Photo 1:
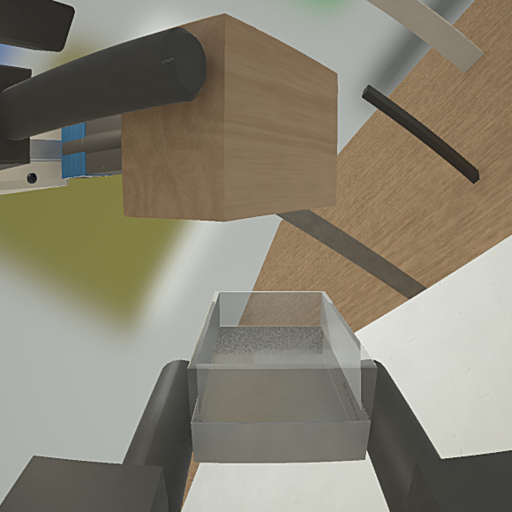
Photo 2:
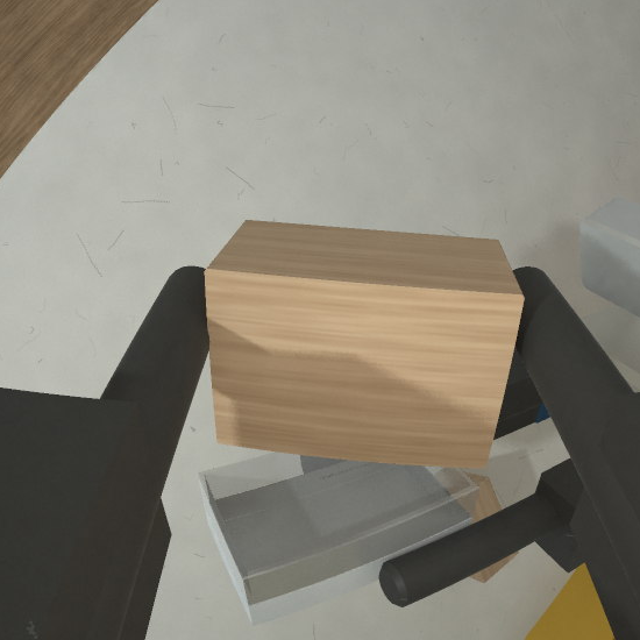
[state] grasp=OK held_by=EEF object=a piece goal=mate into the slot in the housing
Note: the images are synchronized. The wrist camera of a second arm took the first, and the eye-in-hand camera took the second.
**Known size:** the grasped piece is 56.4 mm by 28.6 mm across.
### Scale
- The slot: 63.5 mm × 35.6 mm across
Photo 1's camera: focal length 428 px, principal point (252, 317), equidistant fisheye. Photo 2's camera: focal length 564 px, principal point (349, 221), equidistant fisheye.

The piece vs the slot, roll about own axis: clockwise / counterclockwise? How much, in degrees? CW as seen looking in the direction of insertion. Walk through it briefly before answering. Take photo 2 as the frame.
Across its leading end, its midline runs from (234, 405) to (478, 427)
Matched to the slot, that would run from (236, 449) to (455, 389)
So it's rolled about 32° clockwise
Answer: 32° clockwise
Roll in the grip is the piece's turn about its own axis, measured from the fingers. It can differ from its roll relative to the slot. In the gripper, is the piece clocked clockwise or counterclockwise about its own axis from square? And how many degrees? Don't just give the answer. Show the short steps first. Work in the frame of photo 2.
Across its leading end, its midline runs from (234, 405) to (478, 427)
Square in the fingers, that would run from (231, 413) to (476, 419)
So it's rolled about 7° clockwise
Answer: 7° clockwise
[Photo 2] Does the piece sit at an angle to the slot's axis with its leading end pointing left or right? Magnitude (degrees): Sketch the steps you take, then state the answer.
Leading end at (355, 419)
30 mm back along its center line: (364, 303)
If it were straight, that would be at (358, 304)
The difference has a component of 5.6 px right
At about 4.98 px/mm, that's 5.6 / 4.98 = 1.1 mm
Its back end leans asin(1.1 / 30) = 2° that way, so its leading end points left
Answer: 2° left
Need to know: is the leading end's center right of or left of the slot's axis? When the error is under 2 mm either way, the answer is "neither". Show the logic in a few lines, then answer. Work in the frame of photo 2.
Leading end at (355, 419), slot at (336, 484)
Gap along the axis ≈ 29.8 mm
Pushed straight in, it lands at (352, 504)
Its miss has a component of 16.7 px right
Scale that way ≈ 3.82 px/mm
Offset = 16.7 / 3.82 = 4.4 mm
Answer: Right
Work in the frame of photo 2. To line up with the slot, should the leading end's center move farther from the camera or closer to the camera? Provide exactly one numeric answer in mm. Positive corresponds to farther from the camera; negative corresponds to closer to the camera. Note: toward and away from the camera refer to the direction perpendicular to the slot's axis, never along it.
+7.3
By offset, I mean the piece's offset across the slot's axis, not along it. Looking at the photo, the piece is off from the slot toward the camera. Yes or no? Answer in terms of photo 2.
Yes
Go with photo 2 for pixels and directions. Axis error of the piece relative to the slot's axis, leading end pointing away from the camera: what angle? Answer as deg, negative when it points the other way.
-1
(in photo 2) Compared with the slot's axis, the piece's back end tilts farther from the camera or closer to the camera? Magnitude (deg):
1° farther
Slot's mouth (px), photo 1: (275, 318)
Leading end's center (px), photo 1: (243, 208)
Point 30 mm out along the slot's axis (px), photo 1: (276, 208)
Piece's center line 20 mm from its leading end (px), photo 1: (244, 132)
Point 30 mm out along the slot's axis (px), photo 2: (337, 399)
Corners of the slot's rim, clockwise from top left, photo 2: (204, 474), (402, 414), (471, 485), (247, 571)
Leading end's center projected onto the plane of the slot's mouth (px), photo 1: (244, 319)
